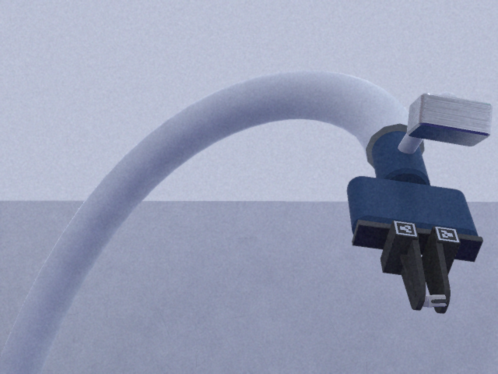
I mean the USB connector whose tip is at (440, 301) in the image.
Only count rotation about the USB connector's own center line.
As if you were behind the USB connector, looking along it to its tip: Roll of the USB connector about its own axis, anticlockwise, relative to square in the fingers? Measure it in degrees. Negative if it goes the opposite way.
-11

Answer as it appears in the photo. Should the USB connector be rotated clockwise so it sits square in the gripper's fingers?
Yes
